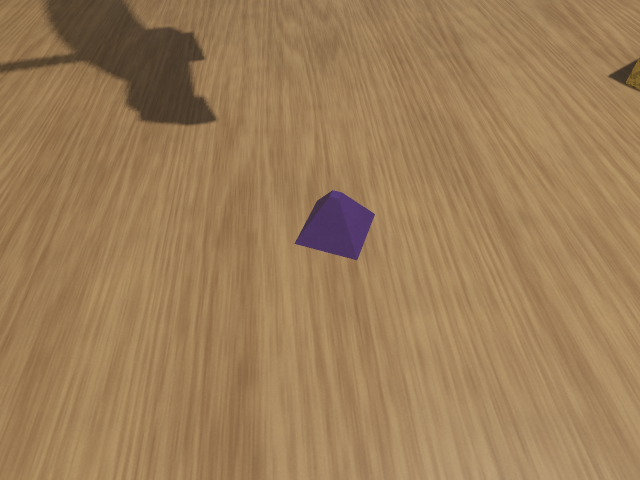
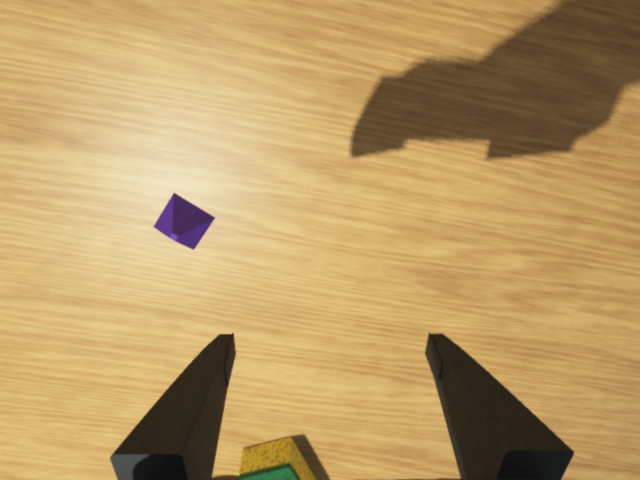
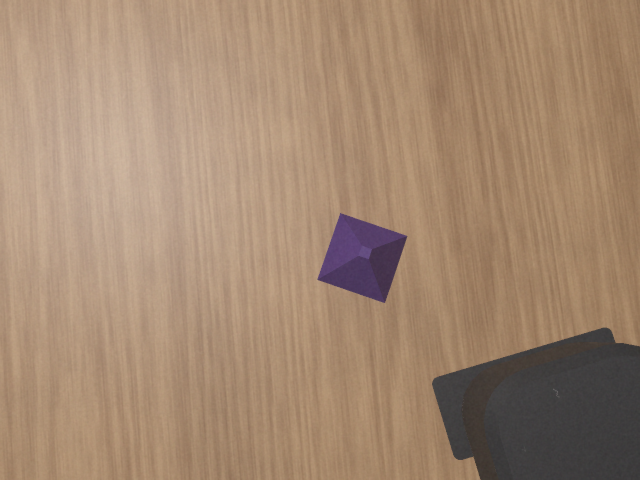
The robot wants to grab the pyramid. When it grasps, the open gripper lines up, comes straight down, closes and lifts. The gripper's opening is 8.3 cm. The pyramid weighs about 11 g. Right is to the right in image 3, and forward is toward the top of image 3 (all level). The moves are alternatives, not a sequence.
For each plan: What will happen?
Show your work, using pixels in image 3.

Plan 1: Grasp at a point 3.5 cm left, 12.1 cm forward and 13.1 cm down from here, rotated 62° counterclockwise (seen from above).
Open fingertips: (290, 192) and (460, 227)
Their height above the table: 1.8 cm
Way in: clear.
Between the pads: nothing. They close 0.8 cm to the side of it.
Answer: The fingers miss it, and close on air.

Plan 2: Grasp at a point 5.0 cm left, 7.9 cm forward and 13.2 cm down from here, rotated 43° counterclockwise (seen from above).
Open fingertips: (269, 253) and (420, 343)
Their height above the table: 1.7 cm
Way in: clear.
Between the pads: nothing. They close 0.8 cm to the side of it.
Answer: The fingers miss it, and close on air.
